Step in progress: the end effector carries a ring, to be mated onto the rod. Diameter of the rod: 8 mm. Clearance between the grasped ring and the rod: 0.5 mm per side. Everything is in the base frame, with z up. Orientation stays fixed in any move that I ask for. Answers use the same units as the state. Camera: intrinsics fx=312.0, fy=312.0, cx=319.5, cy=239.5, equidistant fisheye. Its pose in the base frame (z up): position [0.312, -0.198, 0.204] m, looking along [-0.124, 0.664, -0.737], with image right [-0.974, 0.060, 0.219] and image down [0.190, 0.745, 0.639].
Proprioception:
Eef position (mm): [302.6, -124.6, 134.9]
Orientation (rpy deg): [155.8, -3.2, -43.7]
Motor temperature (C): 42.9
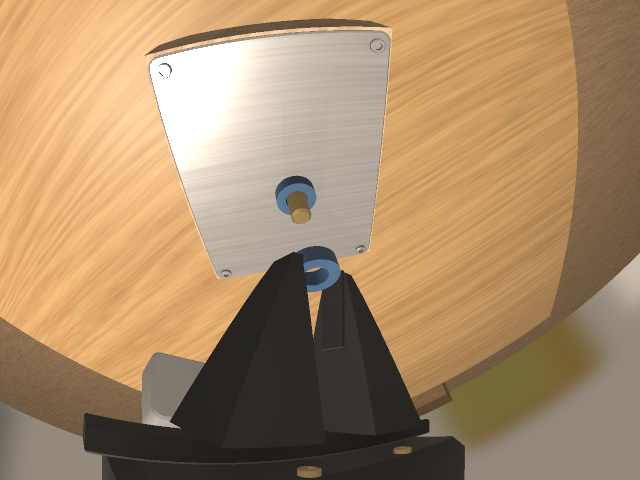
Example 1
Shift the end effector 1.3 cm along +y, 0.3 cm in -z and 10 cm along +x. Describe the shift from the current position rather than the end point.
[100.0, 13.0, -3.0]

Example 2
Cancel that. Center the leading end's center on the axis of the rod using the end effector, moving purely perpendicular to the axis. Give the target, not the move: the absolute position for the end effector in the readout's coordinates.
[301.6, -123.5, 134.8]

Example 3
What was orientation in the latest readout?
[155.8, -3.2, -43.7]
